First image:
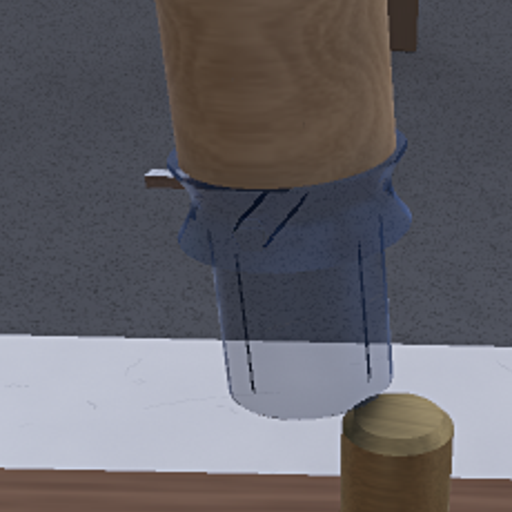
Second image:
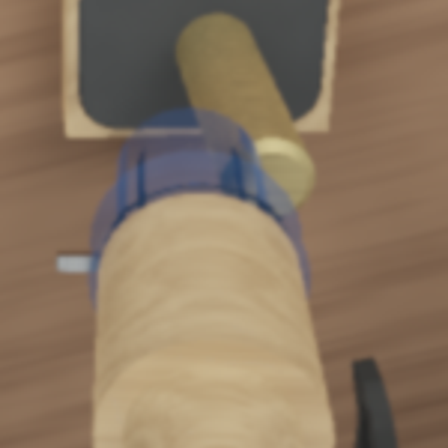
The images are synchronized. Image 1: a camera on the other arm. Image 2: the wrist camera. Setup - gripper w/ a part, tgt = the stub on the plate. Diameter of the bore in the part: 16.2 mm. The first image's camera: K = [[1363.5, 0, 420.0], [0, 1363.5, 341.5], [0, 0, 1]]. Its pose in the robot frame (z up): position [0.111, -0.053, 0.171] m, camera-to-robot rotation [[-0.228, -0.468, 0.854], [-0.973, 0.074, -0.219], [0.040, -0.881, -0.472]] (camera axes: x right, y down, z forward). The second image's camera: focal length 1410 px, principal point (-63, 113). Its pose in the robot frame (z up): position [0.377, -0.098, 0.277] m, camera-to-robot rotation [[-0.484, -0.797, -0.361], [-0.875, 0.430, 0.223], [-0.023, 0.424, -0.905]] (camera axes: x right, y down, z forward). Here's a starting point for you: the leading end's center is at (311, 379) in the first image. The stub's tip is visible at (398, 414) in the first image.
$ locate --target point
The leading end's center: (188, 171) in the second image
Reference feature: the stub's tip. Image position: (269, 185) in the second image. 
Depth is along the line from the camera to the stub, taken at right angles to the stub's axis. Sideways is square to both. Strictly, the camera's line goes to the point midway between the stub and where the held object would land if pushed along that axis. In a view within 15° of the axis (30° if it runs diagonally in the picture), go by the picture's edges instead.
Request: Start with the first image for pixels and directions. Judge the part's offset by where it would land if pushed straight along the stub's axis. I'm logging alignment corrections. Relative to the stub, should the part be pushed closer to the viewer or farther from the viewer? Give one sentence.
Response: It should be pushed closer to the viewer.
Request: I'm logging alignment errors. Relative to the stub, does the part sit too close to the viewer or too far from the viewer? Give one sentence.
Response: It sits too far from the viewer.
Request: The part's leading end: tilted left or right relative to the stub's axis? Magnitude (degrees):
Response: 5 deg right
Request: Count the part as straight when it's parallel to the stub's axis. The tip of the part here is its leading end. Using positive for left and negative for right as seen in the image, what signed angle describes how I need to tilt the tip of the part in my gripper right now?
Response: 5°
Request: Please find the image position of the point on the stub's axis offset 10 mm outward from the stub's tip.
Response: (400, 348)
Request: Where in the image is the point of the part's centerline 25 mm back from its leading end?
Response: (293, 207)
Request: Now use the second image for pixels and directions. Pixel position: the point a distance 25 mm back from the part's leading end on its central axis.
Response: (195, 252)
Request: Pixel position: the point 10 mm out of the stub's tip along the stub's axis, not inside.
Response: (282, 216)
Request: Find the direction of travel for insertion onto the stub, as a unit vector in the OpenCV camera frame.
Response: [0.02, -0.42, 0.91]
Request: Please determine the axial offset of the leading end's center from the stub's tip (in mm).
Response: 1.2
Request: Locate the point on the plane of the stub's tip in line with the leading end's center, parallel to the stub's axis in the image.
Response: (187, 167)
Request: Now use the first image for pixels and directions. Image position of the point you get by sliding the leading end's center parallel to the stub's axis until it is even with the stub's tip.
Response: (311, 387)
